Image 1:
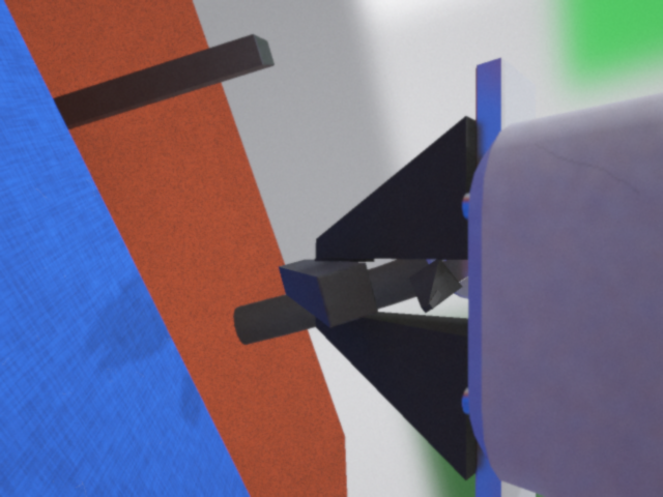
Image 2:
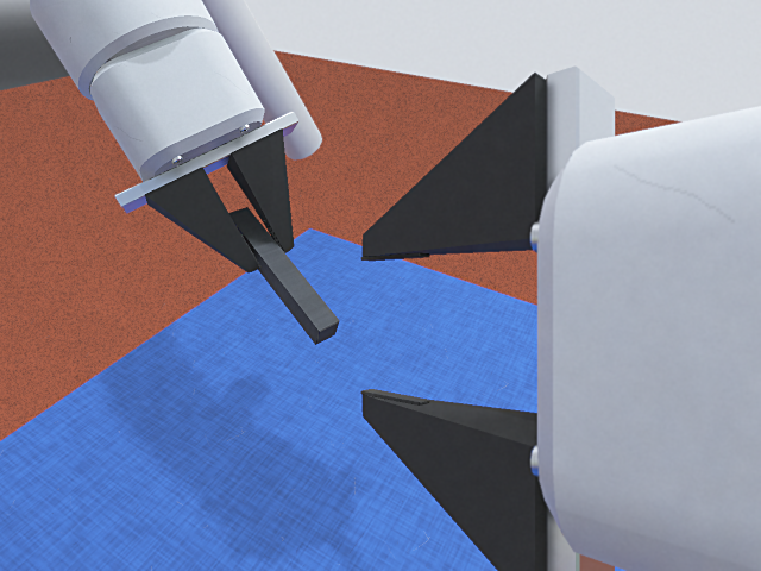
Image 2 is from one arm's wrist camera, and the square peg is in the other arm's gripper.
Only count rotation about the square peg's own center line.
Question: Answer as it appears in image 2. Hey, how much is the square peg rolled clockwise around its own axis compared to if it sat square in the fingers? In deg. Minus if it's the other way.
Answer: 15
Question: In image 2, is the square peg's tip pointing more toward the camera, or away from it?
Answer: Toward
